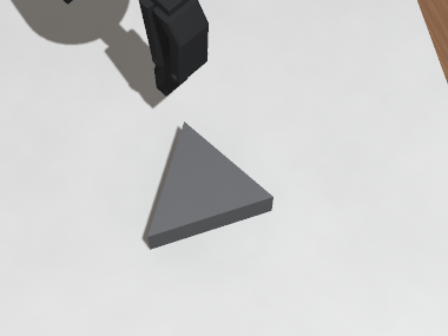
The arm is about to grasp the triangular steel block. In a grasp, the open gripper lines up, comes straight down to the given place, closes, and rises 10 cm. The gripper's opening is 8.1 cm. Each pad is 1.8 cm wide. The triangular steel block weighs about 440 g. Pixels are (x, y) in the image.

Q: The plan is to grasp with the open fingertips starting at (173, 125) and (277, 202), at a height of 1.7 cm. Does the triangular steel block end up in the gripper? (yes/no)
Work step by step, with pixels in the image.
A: Way in: clear.
The fingers overlap it by 0.5 cm from their tips.
Width at the pads: 7.2 cm
Once gripped, the pads press on it head-on.
Weight: about 440 g
Center of mass: (202, 191), 2.0 cm horizontally from the middle of where it's gripped
The pads can hold that.
Answer: yes
